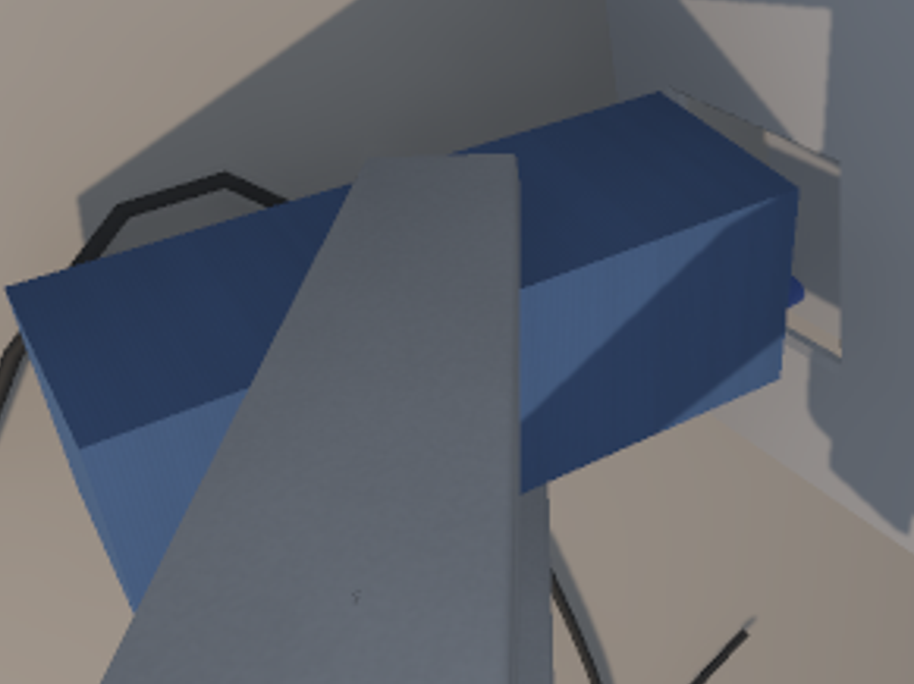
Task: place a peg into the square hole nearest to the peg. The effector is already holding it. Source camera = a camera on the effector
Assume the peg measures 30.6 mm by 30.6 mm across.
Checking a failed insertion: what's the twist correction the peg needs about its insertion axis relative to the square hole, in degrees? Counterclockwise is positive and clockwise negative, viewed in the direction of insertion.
5°

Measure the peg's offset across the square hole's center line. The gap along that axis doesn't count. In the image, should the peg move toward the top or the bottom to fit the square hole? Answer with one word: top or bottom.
bottom

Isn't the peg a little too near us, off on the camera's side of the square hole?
No

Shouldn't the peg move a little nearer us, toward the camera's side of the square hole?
Yes

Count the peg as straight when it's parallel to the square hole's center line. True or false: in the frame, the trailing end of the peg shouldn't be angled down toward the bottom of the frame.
False

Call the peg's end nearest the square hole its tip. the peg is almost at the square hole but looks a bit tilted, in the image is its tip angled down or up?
its tip is angled down.

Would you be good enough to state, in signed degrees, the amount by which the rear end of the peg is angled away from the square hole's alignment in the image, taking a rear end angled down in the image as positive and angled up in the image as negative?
-6°
